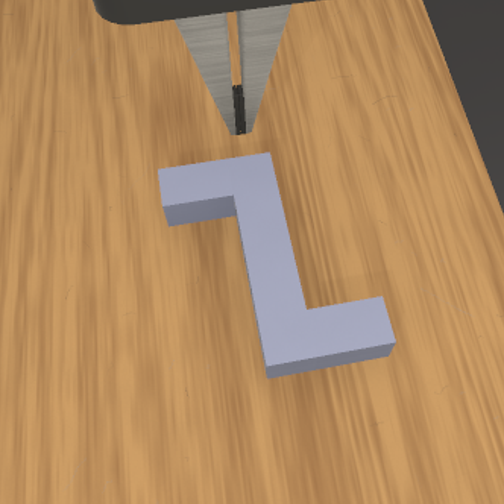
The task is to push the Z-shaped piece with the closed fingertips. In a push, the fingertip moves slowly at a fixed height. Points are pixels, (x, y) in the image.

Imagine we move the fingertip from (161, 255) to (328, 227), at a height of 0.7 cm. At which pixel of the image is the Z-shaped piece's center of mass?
(268, 259)

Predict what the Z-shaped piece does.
It slides, and turns clockwise by about 35° (seen from above).
